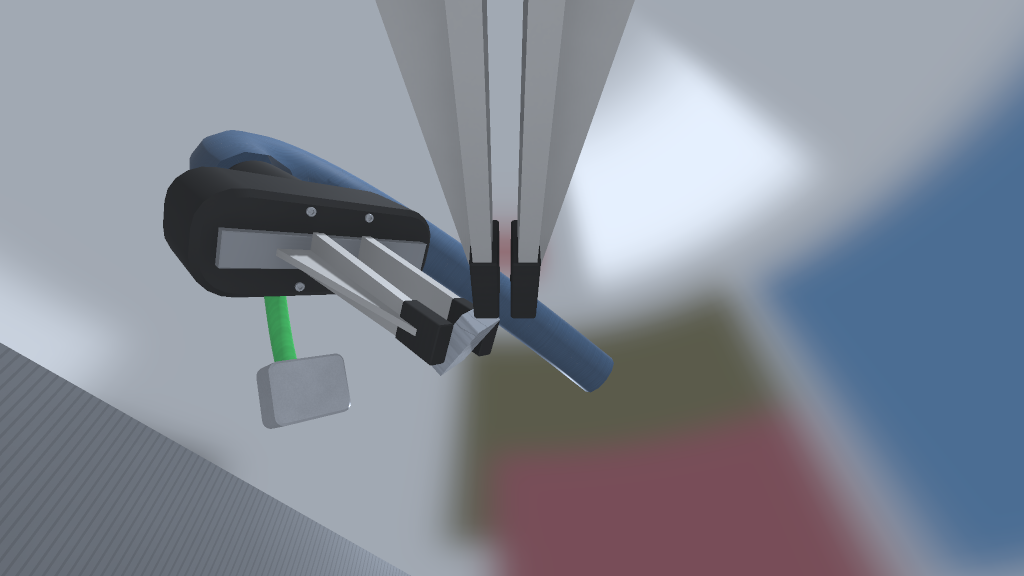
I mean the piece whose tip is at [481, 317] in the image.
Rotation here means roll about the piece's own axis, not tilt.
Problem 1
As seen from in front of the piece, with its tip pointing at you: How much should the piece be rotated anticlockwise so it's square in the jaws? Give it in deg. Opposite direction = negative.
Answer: -18
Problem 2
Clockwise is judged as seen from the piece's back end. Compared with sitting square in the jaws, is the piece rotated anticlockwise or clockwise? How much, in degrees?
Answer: 18° clockwise
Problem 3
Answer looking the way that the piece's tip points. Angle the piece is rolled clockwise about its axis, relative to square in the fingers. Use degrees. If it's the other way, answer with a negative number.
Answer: 18
